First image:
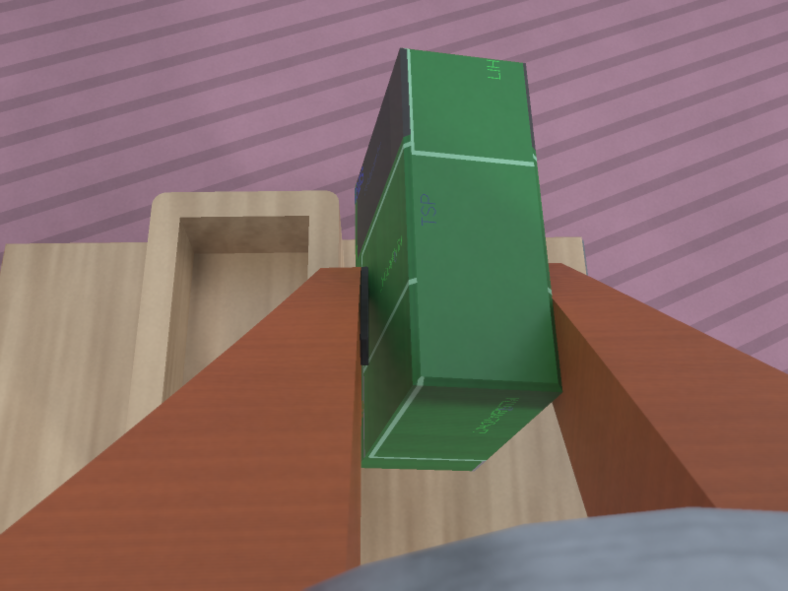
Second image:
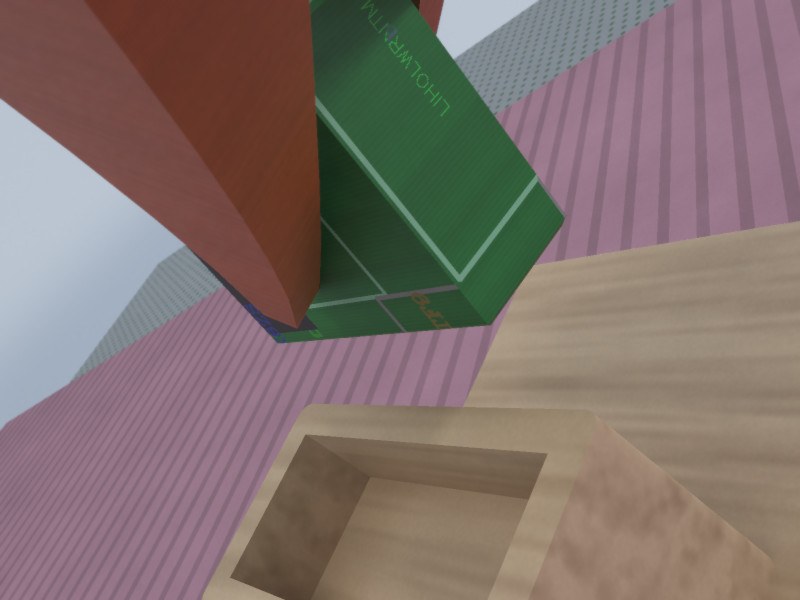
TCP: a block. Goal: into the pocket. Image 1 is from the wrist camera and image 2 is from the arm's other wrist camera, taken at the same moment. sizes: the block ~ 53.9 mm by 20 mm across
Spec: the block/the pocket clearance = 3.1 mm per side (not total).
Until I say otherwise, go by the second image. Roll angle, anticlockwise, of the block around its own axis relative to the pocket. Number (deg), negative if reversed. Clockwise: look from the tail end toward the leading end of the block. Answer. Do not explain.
1
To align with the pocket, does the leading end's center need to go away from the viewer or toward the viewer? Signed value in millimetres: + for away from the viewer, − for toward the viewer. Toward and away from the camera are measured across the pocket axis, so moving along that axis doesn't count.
-10.8
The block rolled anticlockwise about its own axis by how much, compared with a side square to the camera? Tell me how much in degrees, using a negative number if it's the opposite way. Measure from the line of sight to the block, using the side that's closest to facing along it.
30
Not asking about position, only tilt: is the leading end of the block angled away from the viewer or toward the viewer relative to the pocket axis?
toward
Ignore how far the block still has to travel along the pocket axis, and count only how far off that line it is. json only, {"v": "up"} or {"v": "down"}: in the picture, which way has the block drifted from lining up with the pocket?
{"v": "up"}
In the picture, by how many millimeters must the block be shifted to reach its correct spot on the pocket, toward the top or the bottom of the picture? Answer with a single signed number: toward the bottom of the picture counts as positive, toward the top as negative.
+30.8 mm
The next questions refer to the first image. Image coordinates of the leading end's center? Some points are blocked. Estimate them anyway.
(409, 323)
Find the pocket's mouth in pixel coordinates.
(236, 352)
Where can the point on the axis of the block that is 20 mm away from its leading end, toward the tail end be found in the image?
(437, 273)
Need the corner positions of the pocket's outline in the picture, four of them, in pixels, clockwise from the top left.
(180, 217), (309, 215), (301, 510), (150, 513)
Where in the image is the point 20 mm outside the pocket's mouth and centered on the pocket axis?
(218, 306)
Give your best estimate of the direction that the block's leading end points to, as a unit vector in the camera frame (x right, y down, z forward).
[-0.21, 0.43, 0.88]
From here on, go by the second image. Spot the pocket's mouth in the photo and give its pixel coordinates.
(364, 525)
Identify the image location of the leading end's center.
(407, 291)
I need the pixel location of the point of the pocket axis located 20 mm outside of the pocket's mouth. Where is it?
(253, 455)
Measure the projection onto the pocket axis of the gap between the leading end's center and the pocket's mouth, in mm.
10.4
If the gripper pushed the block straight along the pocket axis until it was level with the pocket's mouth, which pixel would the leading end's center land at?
(455, 329)
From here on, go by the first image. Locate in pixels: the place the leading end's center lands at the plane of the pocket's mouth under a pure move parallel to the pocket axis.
(408, 346)
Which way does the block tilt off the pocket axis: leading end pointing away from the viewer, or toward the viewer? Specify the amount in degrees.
3° away
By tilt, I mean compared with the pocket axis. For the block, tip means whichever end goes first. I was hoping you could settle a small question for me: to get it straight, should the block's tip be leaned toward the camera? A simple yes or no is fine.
Yes
